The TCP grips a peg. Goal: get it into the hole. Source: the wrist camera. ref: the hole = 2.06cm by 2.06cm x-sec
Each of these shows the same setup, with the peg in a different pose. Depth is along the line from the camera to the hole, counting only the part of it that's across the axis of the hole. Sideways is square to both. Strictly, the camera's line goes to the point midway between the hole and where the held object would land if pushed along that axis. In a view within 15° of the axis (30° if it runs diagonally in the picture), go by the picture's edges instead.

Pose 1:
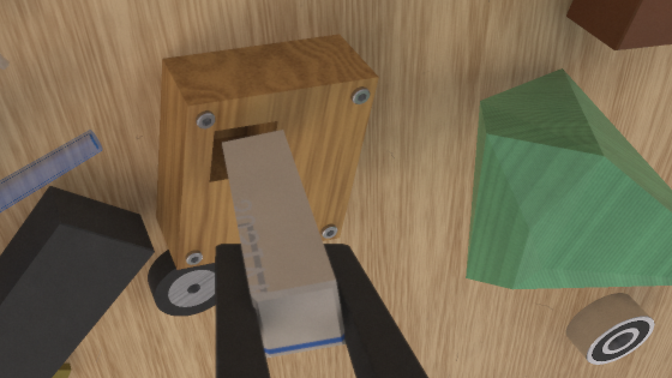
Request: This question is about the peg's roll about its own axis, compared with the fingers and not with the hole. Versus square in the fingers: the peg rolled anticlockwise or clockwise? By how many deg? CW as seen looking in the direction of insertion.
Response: anticlockwise, 13 degrees
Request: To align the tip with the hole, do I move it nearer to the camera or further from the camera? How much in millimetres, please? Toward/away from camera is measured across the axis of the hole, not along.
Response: further, 4.1 mm
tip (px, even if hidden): [257, 160]
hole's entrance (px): [243, 152]

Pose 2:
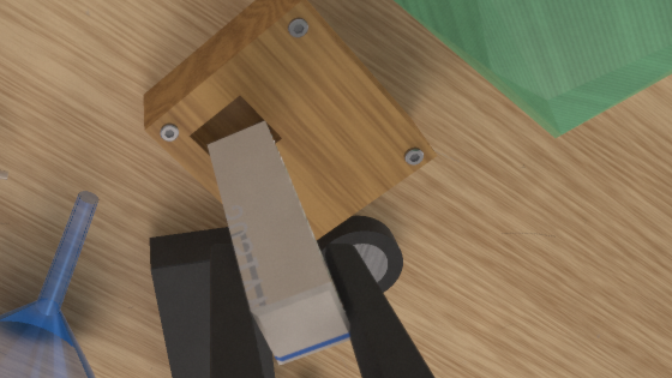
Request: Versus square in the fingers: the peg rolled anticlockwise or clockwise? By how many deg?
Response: anticlockwise, 24 degrees
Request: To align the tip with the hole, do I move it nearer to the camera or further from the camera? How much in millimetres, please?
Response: further, 1.1 mm
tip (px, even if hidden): [246, 154]
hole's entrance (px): [235, 137]

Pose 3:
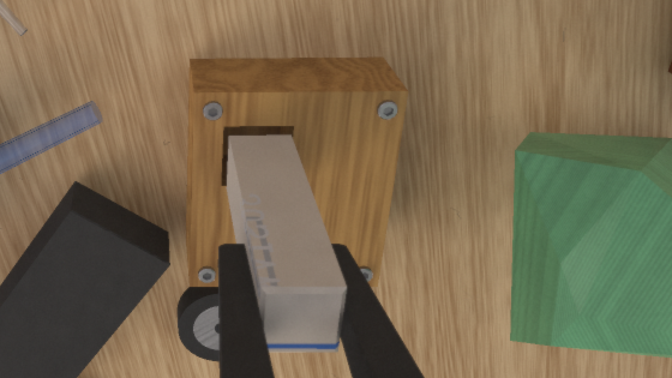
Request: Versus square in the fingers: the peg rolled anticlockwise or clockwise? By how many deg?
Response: 0 degrees
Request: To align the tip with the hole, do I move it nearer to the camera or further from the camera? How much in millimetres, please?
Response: 0.0 mm
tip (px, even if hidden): [257, 160]
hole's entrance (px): [256, 156]

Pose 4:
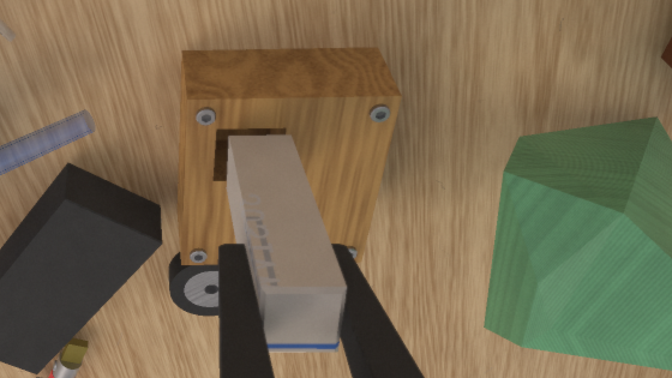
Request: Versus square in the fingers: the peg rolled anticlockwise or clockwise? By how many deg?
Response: 0 degrees
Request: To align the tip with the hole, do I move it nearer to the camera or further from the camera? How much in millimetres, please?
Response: further, 0.9 mm
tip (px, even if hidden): [257, 160]
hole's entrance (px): [248, 155]

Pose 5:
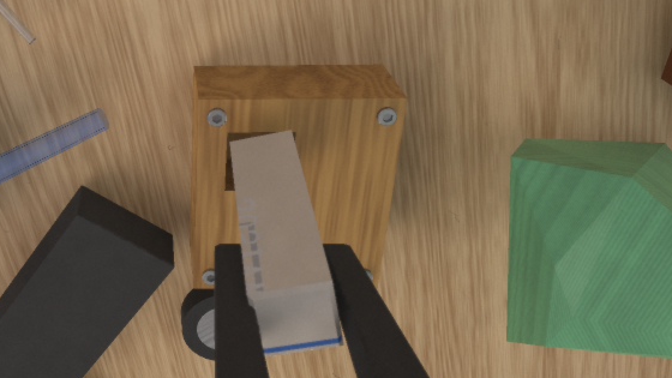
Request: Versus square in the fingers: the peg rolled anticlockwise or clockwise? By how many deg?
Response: anticlockwise, 14 degrees
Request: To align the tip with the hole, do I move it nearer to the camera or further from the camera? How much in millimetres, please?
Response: further, 4.1 mm
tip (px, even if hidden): [265, 160]
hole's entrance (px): [259, 161]

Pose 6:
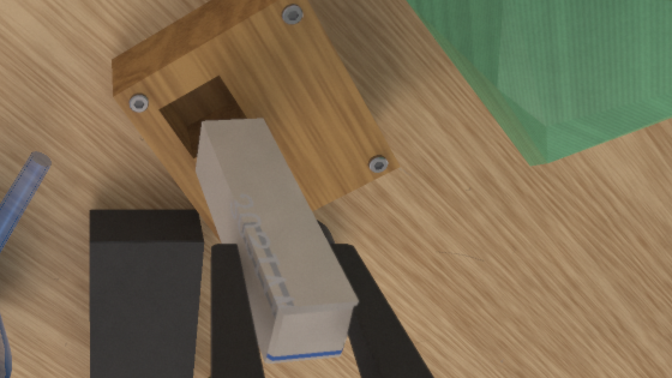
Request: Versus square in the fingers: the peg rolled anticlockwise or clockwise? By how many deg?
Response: clockwise, 4 degrees
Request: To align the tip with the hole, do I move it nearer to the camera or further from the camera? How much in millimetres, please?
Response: nearer, 5.7 mm
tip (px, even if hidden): [227, 142]
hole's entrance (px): [205, 118]

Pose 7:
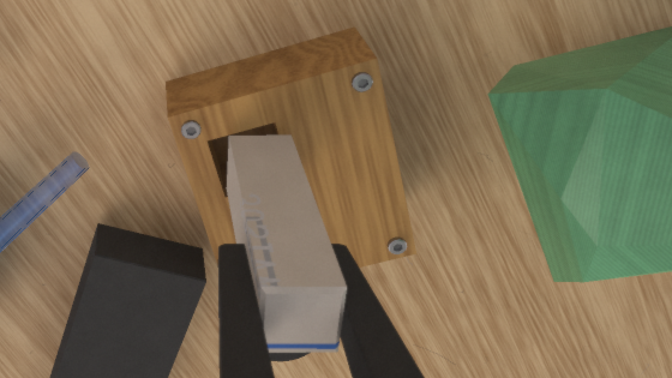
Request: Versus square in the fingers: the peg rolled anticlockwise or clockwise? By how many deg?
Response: 0 degrees
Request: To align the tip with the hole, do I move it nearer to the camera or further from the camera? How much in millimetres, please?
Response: further, 0.3 mm
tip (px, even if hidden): [257, 160]
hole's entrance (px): [249, 160]

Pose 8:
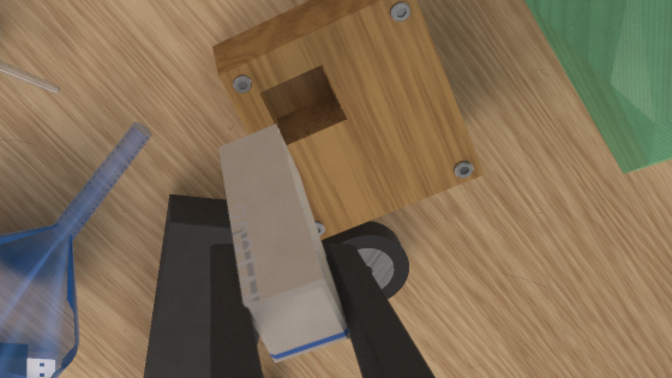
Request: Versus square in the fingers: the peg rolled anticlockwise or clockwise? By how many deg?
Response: anticlockwise, 26 degrees
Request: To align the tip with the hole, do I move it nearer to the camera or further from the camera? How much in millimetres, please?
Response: nearer, 3.2 mm
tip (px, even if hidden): [258, 158]
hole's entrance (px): [303, 106]
